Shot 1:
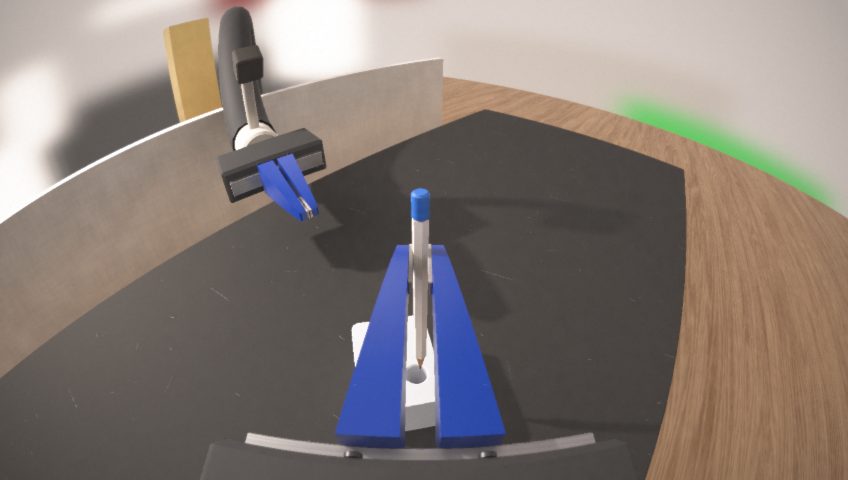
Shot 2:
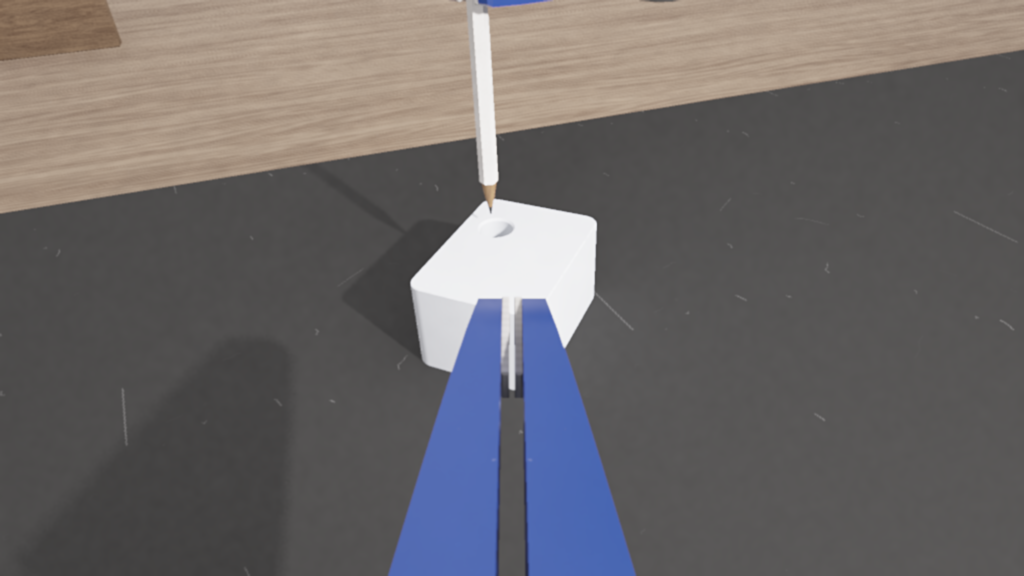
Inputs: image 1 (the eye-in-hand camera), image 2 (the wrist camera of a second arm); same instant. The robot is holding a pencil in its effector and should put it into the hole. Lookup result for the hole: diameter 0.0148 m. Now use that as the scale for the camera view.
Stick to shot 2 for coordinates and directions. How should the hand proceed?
It's lined up and straight, so push it straight in.
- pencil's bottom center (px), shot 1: (420, 368)
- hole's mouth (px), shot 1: (416, 373)
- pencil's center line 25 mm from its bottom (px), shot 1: (420, 346)
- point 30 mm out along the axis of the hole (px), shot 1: (416, 347)
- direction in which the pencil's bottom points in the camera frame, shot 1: [0.00, 0.81, 0.59]
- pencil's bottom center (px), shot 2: (490, 213)
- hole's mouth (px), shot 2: (496, 227)
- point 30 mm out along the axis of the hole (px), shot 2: (492, 166)
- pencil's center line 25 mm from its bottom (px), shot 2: (487, 162)
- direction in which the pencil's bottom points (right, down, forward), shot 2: [0.04, 0.80, 0.60]
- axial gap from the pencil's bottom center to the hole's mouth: 6 mm
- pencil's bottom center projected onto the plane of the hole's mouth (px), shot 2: (491, 226)
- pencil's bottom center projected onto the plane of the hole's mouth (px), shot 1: (420, 373)
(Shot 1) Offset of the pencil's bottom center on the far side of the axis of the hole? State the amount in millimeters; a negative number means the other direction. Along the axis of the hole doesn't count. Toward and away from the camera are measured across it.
0
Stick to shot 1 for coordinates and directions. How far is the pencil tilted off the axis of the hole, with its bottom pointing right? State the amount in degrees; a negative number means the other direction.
0
